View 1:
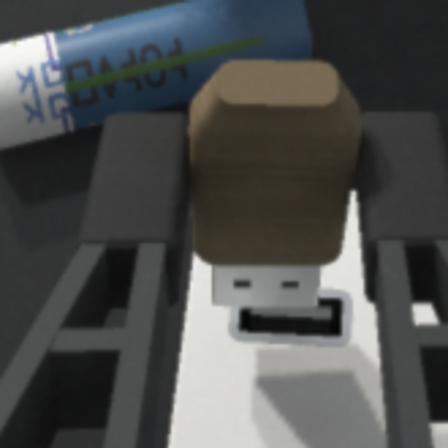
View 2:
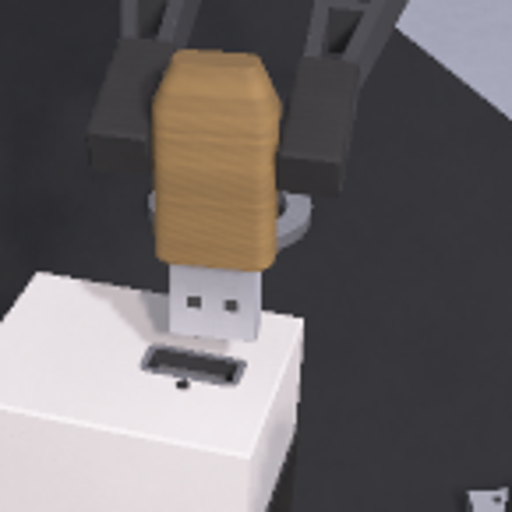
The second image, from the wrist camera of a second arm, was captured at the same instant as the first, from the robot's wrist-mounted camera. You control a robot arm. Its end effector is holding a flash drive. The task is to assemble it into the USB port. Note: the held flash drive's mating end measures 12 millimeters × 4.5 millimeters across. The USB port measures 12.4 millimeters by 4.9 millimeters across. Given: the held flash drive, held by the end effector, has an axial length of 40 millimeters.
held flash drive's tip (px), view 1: [265, 289]
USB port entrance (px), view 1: [291, 315]
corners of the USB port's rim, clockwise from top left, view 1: [241, 292], [343, 298], [341, 337], [237, 332]
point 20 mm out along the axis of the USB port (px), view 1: [292, 231]
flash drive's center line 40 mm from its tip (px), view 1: [277, 84]
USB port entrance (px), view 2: [193, 365]
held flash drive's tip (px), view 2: [215, 330]
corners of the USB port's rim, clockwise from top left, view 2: [156, 348], [239, 363], [231, 383], [145, 367]
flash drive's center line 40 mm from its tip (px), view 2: [215, 61]
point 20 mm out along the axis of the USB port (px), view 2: [197, 243]
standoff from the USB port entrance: 6.5 mm
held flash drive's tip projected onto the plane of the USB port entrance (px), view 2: [214, 368]
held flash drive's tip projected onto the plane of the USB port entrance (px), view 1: [265, 314]

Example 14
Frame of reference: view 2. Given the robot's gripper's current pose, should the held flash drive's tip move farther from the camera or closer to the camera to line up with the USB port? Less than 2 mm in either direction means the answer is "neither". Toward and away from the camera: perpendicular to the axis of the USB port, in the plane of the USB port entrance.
neither

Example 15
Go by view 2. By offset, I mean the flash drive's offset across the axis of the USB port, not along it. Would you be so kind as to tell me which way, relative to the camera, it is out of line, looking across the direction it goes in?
Toward the camera

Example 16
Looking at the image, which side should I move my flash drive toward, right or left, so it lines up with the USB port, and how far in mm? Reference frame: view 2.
Left, 3.0 mm

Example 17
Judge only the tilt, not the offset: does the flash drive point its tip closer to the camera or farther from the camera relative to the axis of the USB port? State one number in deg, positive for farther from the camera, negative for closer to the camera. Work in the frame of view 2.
-0.5

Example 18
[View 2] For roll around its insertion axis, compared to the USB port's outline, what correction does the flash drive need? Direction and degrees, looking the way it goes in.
Clockwise 4.0°

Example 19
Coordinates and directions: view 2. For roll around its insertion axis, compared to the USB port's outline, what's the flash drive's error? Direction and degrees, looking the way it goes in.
Counterclockwise 4.0°

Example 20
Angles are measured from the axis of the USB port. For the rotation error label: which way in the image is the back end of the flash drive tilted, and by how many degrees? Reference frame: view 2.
Left, 2.0°

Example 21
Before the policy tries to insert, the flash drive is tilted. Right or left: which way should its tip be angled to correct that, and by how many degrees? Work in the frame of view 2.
Left, 2.0 degrees

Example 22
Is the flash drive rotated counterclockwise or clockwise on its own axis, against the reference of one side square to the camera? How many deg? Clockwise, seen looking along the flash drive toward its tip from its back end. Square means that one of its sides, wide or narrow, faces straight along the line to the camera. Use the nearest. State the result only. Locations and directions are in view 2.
clockwise, 10.8 deg

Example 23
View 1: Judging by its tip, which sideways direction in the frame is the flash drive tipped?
Left

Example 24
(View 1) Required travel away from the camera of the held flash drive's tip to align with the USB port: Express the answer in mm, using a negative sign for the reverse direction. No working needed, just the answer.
-0.1
